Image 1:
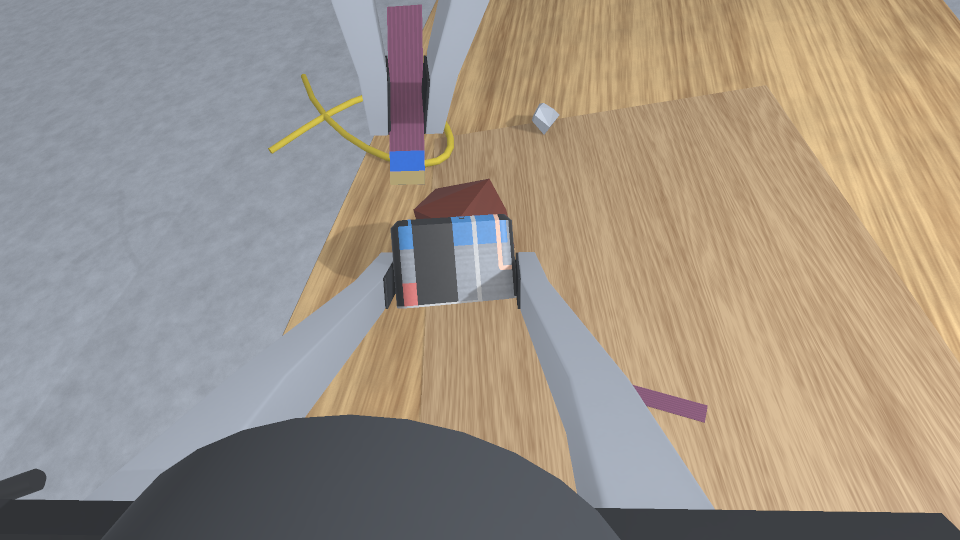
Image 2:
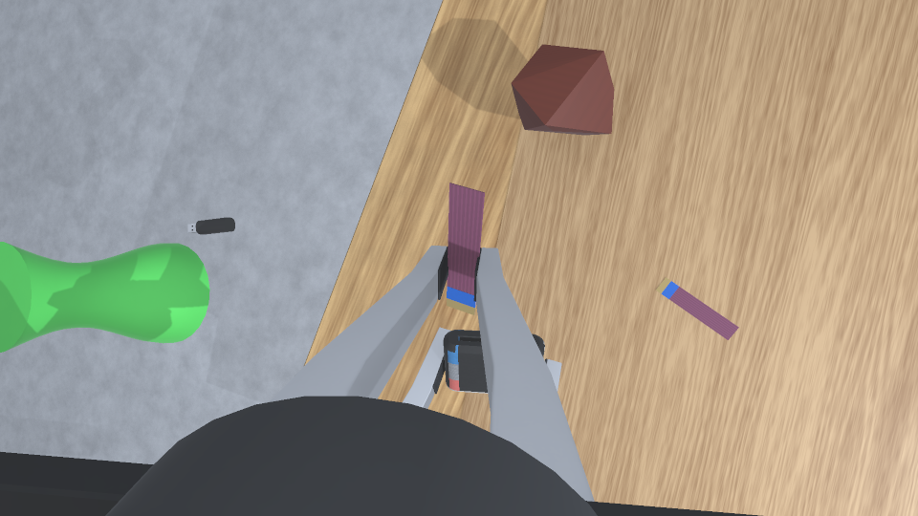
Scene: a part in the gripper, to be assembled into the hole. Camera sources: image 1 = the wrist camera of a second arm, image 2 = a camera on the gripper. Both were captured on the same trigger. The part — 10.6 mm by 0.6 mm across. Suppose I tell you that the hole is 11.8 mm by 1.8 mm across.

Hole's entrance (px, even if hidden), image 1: [428, 219]
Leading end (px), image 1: [407, 184]
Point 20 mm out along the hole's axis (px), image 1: [423, 152]
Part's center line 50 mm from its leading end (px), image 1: [404, 14]
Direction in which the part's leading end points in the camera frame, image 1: [0.01, 1.00, 0.05]
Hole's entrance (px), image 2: [474, 339]
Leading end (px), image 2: [460, 309]
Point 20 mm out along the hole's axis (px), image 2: [474, 299]
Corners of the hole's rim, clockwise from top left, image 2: [458, 336], [491, 338], [490, 342], [457, 340]
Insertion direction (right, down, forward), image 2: [0.02, 0.76, 0.65]
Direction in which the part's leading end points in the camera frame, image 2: [-0.03, 0.72, 0.69]
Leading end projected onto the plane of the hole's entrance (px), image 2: [461, 331]
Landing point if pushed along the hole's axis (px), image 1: [410, 221]

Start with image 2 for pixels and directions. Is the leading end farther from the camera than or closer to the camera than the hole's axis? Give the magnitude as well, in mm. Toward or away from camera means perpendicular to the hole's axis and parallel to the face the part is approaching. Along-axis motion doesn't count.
Farther, 3.8 mm

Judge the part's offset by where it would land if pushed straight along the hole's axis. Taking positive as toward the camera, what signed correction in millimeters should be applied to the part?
+3.8 mm

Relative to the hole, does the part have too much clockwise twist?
Yes.

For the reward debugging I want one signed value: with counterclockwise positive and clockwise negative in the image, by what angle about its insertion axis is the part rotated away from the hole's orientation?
-18°

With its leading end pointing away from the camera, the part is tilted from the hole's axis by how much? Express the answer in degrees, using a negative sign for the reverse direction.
3

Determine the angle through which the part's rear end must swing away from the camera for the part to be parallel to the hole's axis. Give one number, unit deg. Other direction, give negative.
3

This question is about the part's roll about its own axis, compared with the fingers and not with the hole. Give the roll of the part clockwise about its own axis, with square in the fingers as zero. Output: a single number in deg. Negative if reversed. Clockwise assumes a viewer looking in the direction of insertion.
18

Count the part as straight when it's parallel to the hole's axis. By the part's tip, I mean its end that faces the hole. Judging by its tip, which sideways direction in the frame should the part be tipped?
Right

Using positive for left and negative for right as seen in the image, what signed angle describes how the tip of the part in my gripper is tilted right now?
3°
